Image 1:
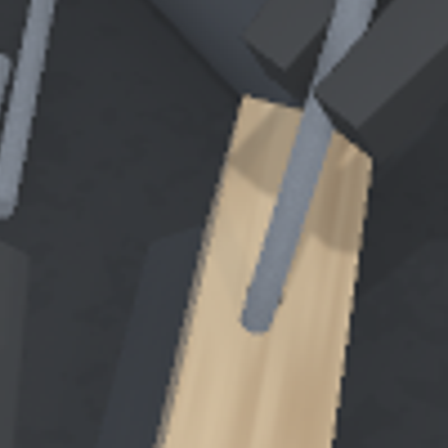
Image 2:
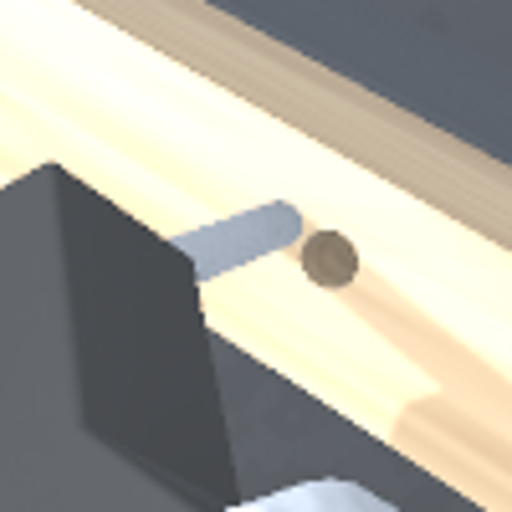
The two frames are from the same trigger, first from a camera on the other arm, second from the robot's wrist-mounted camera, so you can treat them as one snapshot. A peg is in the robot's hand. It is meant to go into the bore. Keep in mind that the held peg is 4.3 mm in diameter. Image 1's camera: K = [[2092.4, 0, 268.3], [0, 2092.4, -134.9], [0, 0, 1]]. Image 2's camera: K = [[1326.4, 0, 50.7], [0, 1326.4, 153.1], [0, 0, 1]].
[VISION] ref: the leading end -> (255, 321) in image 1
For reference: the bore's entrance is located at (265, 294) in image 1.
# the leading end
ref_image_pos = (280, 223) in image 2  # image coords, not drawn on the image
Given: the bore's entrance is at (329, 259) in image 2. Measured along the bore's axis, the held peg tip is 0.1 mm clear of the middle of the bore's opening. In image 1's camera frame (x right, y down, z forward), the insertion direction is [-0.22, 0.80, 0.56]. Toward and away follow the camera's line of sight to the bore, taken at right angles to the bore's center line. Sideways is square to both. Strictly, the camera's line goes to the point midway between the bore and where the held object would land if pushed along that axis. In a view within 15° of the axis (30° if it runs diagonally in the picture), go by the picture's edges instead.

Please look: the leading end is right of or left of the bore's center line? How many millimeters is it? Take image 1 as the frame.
left, 0.1 mm

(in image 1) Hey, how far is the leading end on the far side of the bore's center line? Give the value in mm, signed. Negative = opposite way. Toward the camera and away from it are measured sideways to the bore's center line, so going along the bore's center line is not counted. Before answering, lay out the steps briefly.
Image 1: leading end at (255, 321), bore at (265, 294)
Image 2: leading end at (280, 223), bore at (329, 259)
Let g be the gap along the axis, d the offset away from image 1's camera, and s the offset to the right in image 1
s ≈ -0.1 mm
In image 1 it looks -3.8 mm out along the axis: 0.7 g + 0.71 d = -3.8
In image 2 it looks -4.9 mm across the axis (down is positive): 0.88 d + 0.48 s = -4.9
Solving: g = 0.2 mm, d = -5.5 mm
Final answer: -5.5

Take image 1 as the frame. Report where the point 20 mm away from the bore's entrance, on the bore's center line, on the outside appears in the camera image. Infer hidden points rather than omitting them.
(298, 189)

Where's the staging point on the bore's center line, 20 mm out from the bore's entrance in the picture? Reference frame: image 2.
(238, 304)

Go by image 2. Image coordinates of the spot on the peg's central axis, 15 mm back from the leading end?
(210, 250)

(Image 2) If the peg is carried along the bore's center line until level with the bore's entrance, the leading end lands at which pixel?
(280, 223)

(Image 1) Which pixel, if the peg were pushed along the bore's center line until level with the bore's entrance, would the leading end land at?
(255, 322)
